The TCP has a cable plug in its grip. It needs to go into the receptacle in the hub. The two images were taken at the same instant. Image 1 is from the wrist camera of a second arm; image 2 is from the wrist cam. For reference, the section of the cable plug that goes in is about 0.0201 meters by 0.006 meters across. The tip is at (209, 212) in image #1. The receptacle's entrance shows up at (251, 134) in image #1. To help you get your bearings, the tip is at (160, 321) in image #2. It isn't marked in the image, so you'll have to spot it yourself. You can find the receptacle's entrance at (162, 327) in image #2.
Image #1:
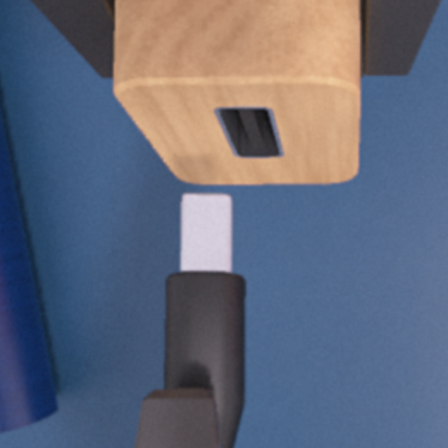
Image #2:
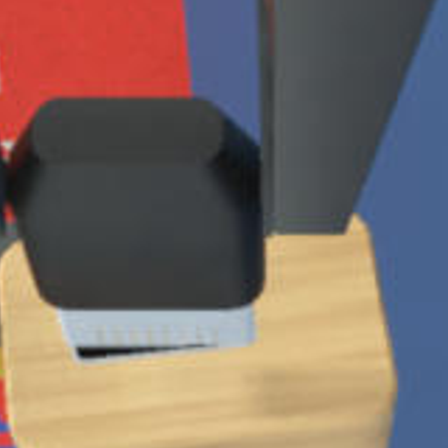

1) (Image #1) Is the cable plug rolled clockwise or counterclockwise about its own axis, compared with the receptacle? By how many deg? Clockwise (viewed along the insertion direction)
7° clockwise
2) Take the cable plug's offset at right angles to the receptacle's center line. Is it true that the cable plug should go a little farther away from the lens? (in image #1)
No
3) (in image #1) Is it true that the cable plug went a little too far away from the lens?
Yes
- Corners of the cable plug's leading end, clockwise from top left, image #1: (181, 192), (231, 193), (232, 228), (191, 228)
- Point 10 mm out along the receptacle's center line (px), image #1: (251, 205)
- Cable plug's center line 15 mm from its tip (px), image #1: (208, 322)
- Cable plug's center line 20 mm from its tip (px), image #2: (141, 211)
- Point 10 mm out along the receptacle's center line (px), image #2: (155, 280)
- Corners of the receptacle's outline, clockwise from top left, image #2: (72, 313), (246, 293), (253, 341), (77, 361)
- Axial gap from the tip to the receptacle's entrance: 10.8 mm
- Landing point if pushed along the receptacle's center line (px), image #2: (168, 370)
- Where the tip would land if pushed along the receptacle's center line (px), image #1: (210, 134)
